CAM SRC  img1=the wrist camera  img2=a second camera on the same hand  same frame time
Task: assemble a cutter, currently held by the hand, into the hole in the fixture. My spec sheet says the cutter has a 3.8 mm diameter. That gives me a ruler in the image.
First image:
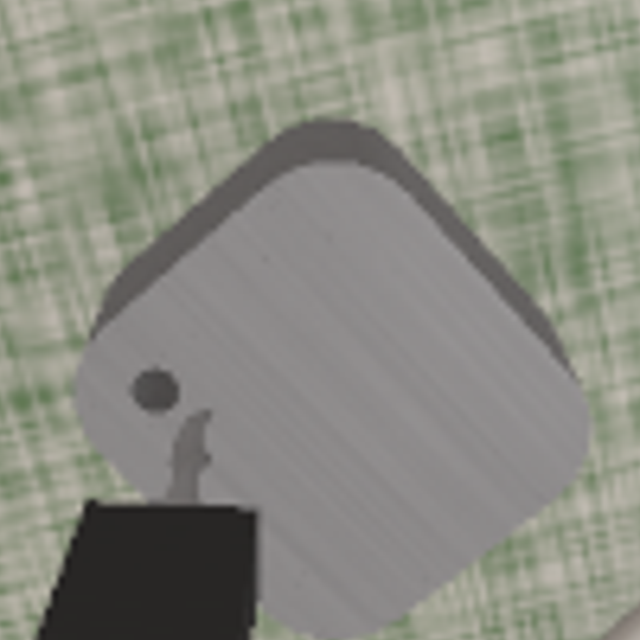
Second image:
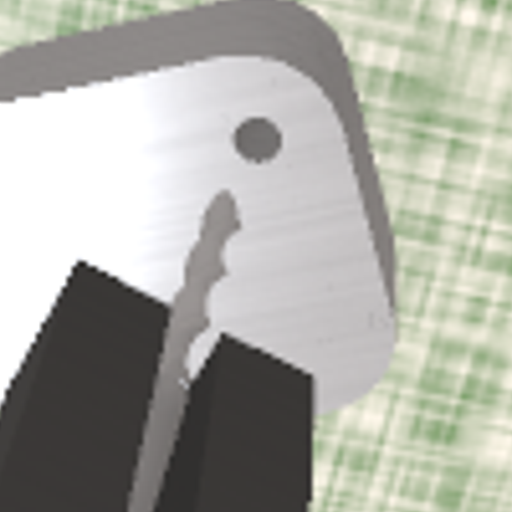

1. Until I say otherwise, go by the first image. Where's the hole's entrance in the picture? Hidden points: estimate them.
(156,391)

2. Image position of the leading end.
(196,422)

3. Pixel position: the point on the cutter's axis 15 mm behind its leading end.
(186,498)

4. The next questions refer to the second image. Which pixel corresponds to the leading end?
(227,207)

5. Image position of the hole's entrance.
(257,140)

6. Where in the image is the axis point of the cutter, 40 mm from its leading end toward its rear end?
(150,430)

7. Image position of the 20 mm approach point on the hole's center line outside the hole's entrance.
(238,229)

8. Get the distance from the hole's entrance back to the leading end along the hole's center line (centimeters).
0.7 cm

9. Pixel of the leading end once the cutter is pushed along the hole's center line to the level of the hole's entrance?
(235,176)

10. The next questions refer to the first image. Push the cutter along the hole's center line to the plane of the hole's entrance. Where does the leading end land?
(201,393)

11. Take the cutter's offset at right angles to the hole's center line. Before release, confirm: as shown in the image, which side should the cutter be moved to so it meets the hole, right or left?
Left

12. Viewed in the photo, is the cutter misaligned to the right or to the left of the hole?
Right

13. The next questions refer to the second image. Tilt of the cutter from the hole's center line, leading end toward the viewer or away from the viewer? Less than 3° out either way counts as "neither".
neither
